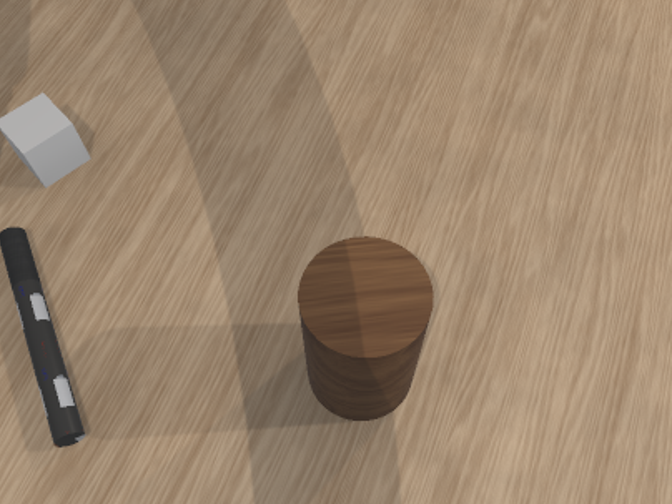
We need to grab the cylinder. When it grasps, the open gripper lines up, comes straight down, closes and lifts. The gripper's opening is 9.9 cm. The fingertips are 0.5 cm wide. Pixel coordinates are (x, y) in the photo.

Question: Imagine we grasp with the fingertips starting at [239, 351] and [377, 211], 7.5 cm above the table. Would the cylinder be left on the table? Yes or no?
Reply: Yes
